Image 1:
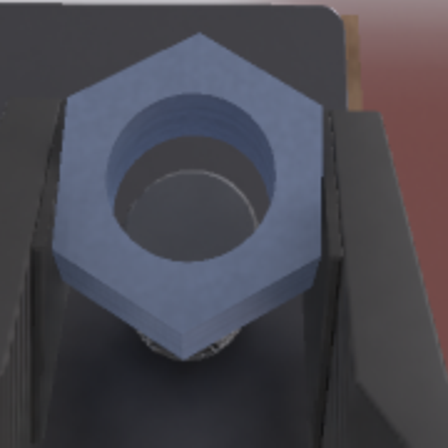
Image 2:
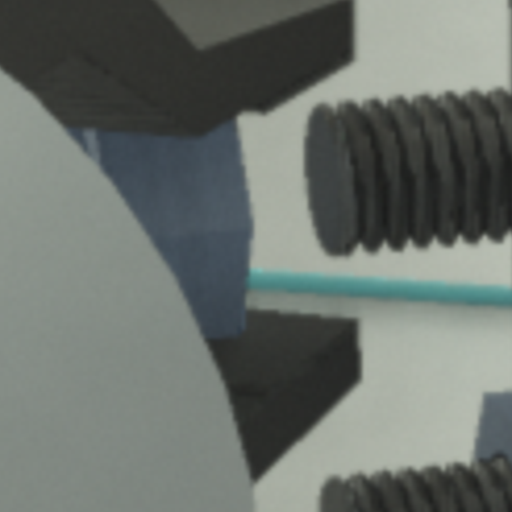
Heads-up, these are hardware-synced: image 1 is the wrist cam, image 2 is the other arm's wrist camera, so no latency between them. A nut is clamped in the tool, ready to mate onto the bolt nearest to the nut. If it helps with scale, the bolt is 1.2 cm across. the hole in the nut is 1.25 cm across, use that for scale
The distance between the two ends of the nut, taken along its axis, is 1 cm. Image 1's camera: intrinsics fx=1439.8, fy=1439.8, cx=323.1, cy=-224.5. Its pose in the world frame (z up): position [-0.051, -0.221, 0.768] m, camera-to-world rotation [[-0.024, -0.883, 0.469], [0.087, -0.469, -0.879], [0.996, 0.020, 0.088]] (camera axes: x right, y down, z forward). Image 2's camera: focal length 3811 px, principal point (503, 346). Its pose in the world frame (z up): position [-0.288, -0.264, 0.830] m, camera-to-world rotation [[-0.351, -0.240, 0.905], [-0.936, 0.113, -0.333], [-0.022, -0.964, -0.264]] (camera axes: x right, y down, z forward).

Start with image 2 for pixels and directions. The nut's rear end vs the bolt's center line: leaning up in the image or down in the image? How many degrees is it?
0.7° down
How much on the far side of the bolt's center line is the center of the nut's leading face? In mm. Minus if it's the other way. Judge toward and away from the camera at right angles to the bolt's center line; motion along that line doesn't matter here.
0.0
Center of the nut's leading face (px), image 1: (191, 212)
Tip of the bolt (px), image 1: (190, 236)
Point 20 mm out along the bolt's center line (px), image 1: (192, 165)
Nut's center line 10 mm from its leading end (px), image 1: (191, 175)
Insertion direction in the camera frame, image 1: [-0.08, 0.53, 0.85]
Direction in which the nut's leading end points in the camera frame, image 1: [-0.07, 0.52, 0.85]
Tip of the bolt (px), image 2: (321, 180)
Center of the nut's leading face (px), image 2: (220, 188)
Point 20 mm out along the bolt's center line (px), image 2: (51, 203)
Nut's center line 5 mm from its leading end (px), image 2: (152, 195)
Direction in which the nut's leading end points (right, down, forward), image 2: [0.96, -0.11, 0.27]
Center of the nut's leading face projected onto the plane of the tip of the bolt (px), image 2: (321, 180)
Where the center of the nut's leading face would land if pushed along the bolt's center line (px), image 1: (191, 236)
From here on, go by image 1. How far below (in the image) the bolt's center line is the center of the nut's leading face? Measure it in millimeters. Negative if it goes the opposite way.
0.0
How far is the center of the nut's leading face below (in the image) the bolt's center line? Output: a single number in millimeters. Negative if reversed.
0.0
